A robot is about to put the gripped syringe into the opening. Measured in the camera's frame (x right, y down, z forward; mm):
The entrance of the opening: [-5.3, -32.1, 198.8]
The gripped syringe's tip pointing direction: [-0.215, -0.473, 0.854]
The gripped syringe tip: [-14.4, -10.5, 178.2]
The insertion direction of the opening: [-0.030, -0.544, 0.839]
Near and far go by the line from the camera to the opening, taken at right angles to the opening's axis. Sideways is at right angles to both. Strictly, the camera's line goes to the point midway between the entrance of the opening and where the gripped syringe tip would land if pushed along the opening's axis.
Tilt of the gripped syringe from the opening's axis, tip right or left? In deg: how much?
Left, 10.5°

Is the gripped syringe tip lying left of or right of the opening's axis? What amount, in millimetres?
Left, 10 mm

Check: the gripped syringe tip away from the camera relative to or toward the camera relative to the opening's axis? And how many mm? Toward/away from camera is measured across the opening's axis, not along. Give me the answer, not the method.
Away, 7 mm

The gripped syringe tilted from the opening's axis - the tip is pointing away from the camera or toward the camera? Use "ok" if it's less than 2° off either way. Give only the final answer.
Away
